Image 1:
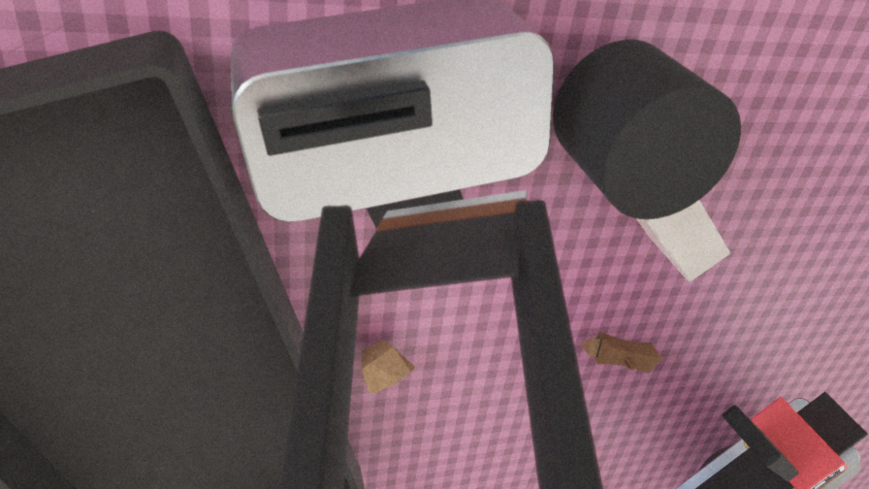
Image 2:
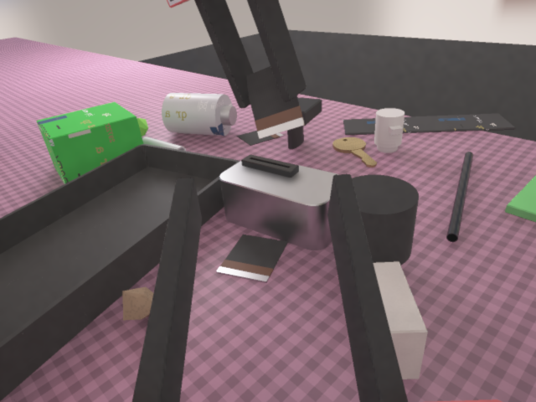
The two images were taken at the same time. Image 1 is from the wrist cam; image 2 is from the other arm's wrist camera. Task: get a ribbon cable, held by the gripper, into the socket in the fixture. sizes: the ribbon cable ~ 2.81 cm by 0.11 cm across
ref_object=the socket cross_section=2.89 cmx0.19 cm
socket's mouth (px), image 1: (349, 122)
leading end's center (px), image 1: (455, 203)
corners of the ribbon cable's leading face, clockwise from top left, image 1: (387, 210), (525, 190), (526, 195), (389, 216)
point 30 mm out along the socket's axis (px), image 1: (375, 197)
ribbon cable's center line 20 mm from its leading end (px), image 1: (439, 245)
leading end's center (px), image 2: (281, 132)
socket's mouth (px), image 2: (269, 162)
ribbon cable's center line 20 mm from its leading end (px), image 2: (271, 95)
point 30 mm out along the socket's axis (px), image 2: (265, 114)
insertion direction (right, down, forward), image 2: [0.08, 0.85, 0.51]
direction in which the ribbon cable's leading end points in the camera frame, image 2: [0.25, 0.96, 0.09]
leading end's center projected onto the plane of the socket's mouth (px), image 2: (283, 173)
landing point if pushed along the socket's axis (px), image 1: (424, 143)
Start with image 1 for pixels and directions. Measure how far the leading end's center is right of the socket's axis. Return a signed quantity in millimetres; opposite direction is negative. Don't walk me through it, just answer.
+13
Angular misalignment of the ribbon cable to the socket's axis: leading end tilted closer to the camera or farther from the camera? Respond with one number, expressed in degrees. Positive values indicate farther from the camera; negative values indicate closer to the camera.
+21
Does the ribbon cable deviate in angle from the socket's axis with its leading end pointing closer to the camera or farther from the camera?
farther
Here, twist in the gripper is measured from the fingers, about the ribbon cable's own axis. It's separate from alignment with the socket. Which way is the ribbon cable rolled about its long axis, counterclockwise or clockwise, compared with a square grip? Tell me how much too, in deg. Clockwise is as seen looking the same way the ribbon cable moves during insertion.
11° counterclockwise
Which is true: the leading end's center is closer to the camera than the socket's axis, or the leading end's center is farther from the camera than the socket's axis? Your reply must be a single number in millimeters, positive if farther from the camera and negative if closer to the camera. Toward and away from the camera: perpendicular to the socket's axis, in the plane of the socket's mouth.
+12
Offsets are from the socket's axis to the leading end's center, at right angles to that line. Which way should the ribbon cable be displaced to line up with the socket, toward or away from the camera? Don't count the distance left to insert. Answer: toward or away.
toward
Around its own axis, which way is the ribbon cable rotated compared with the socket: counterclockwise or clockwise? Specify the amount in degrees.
8° counterclockwise
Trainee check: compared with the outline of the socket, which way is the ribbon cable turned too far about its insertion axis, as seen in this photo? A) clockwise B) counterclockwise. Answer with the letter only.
B
